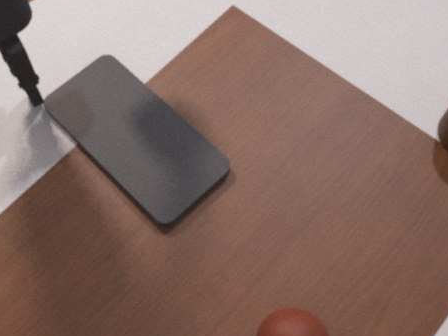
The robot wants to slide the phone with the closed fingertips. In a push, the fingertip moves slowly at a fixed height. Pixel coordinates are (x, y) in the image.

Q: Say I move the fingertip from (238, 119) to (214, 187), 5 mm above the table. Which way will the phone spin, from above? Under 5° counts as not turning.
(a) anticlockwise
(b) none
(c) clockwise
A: c
